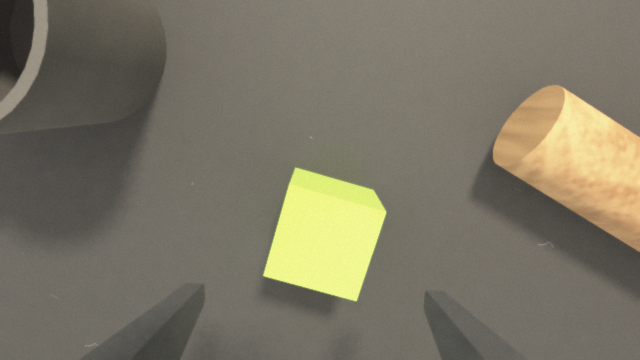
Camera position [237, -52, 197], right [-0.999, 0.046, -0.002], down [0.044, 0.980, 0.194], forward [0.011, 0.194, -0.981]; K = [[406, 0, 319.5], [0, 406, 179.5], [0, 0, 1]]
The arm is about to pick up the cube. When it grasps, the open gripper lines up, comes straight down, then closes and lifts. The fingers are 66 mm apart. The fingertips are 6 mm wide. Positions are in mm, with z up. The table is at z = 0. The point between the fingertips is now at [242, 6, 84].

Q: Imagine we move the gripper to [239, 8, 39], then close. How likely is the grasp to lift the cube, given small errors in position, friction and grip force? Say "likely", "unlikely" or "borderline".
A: borderline

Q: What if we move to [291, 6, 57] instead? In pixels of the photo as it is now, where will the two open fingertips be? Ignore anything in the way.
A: [90, 262] and [270, 268]

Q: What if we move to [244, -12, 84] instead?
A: [191, 234] and [418, 241]

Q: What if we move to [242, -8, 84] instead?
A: [199, 247] and [424, 254]
